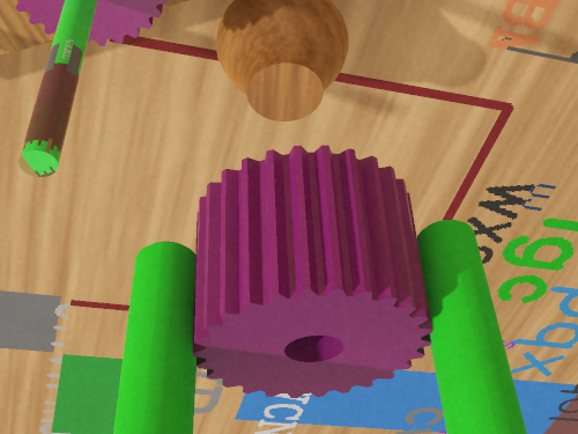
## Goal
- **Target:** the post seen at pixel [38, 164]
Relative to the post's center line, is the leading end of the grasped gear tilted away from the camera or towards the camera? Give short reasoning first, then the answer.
If it were straight, the grasped gear would be seen about 48° from end-on
It's seen about 56° from end-on
Its back end leans 56 - 48 = 8° away from the camera, so its leading end points towards the camera
Final answer: Towards
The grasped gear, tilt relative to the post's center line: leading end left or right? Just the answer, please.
Left
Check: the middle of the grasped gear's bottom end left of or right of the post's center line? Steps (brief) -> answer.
Leading end at (304, 211), post at (38, 164)
Gap along the axis ≈ 9.4 mm
Pushed straight on, it lands at (301, 165)
Its miss has a component of 262.3 px right
Scale that way ≈ 6.79 px/mm
Offset = 262.3 / 6.79 = 38.6 mm
Final answer: Right
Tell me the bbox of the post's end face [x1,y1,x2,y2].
[18, 150, 57, 177]
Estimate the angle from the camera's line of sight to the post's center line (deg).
47
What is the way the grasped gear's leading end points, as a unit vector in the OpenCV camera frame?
[-0.10, -0.75, 0.66]
